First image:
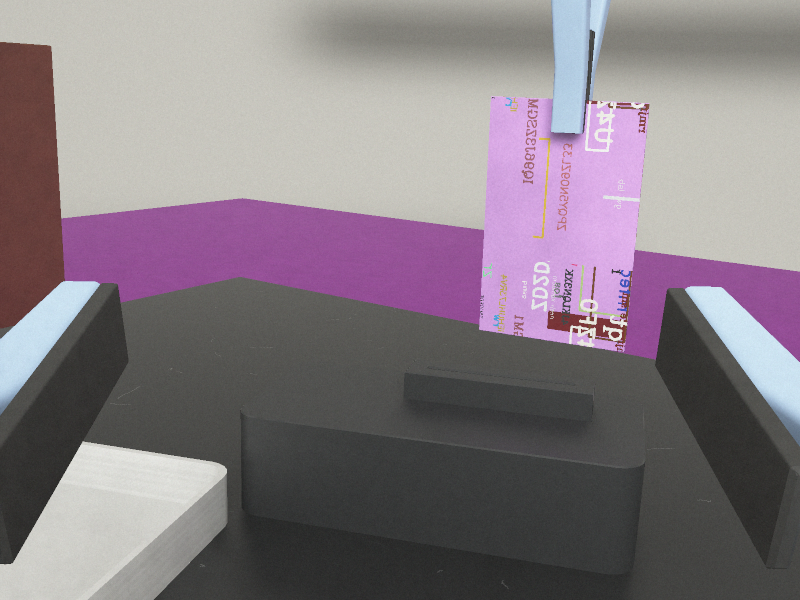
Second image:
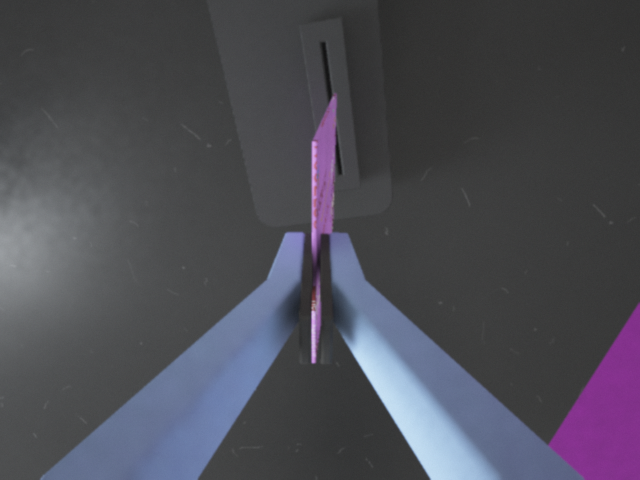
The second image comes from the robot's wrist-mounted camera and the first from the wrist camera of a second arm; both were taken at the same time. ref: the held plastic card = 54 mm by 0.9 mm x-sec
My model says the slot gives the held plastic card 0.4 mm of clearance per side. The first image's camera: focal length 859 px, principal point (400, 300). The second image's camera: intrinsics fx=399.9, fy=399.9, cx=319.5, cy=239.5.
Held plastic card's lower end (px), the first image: (549, 340)
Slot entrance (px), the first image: (499, 375)
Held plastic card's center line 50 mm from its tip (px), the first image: (559, 205)
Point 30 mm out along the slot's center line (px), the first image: (505, 298)
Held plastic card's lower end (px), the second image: (333, 163)
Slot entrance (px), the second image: (332, 113)
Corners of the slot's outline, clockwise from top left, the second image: (321, 43), (325, 43), (342, 173), (338, 174)
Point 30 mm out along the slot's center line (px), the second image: (332, 124)
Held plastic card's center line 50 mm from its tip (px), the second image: (325, 207)
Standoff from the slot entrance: 16.1 mm
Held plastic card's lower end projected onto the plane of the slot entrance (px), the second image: (333, 154)
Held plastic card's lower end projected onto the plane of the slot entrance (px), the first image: (546, 382)
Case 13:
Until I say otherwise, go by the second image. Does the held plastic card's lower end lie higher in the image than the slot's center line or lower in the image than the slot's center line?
Lower
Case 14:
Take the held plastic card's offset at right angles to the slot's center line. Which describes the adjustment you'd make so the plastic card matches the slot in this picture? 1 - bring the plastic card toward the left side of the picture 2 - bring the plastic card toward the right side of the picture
1
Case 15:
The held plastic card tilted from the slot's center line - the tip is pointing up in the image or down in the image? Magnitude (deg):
Up, 0.4 degrees
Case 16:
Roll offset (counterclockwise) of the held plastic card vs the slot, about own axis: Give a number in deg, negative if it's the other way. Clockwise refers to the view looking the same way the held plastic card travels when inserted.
-9.2
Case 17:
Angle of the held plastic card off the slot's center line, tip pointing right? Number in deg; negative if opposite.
2.7
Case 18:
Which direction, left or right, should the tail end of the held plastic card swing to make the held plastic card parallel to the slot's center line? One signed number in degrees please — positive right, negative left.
2.7
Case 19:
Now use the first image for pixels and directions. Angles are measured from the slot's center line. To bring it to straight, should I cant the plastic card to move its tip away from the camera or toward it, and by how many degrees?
Tip toward the camera, 2.7°
